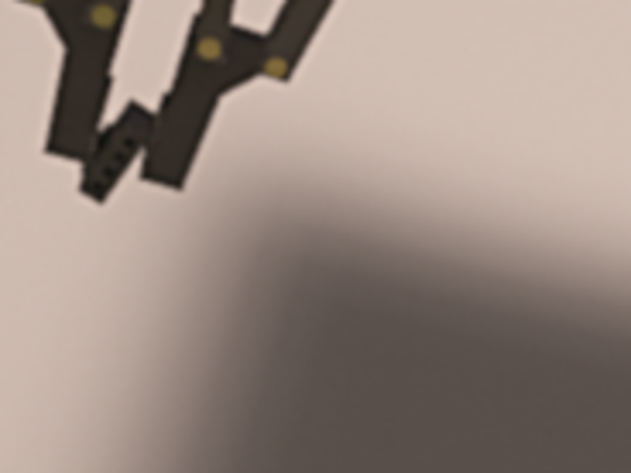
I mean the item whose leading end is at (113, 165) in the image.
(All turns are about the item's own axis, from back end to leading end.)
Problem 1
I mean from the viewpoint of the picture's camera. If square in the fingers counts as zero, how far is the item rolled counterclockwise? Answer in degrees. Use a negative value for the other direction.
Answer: -17
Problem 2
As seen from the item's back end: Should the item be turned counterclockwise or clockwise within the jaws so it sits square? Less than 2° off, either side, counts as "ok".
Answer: Clockwise
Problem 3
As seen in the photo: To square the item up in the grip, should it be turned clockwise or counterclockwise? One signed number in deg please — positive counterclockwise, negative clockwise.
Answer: +17
